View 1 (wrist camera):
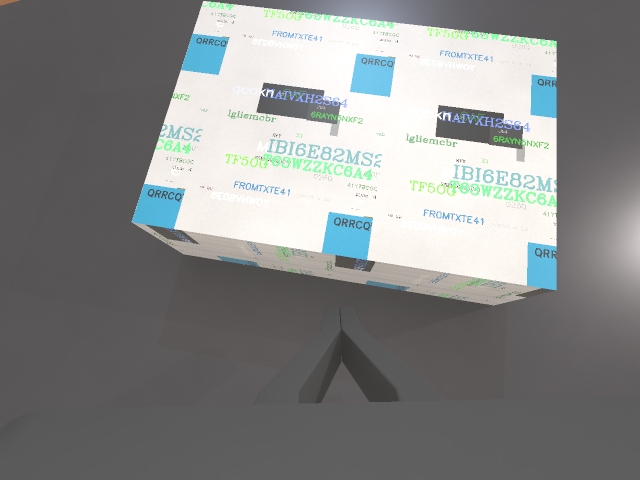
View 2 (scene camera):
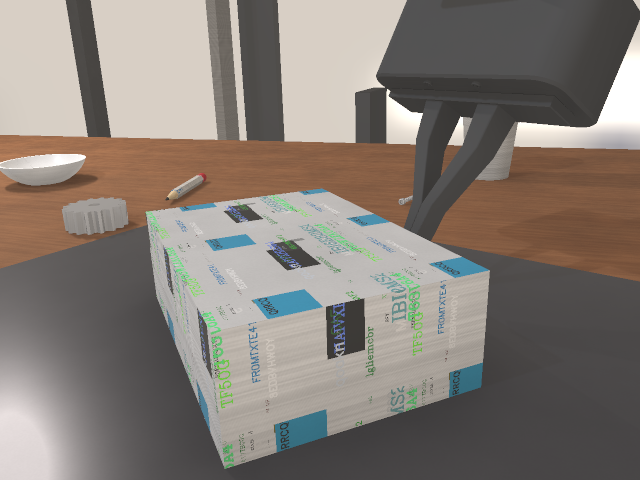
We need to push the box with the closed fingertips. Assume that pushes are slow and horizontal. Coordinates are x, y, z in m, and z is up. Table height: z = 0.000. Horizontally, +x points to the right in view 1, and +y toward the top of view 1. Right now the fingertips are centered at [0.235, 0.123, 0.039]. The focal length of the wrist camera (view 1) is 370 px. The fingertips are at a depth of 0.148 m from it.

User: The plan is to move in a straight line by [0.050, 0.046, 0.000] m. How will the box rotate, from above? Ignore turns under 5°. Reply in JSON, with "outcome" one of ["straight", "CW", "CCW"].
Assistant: {"outcome": "CCW"}

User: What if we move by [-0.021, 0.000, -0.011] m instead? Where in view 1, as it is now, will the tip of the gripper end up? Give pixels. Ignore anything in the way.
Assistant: [290, 323]

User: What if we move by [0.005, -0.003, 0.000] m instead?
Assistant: [351, 329]
